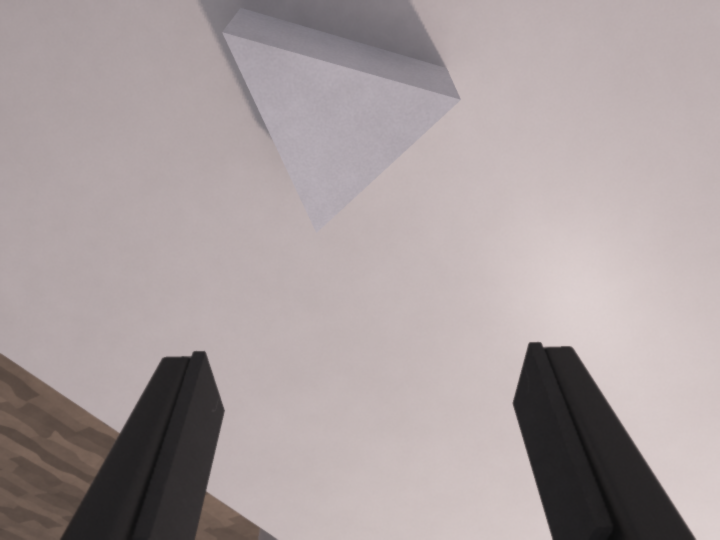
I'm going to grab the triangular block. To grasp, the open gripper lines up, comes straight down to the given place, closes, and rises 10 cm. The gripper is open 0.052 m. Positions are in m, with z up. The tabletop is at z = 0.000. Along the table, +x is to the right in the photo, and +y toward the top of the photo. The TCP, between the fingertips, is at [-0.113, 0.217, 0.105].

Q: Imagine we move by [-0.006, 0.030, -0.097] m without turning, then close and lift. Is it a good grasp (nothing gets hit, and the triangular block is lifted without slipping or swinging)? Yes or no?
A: No

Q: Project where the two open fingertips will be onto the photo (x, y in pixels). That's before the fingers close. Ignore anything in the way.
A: [247, 39] and [431, 33]

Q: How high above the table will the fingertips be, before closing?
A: 0.007 m

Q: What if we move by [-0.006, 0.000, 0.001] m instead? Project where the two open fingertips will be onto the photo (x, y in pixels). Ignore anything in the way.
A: [177, 388] and [483, 380]

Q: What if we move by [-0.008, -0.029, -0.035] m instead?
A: [233, 345] and [431, 340]

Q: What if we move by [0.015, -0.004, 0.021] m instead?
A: [295, 516] and [656, 508]

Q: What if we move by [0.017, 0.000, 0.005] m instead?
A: [313, 403] and [629, 395]

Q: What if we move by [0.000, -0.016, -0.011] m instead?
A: [240, 388] and [490, 382]

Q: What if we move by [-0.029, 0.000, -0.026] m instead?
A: [103, 284] and [349, 277]
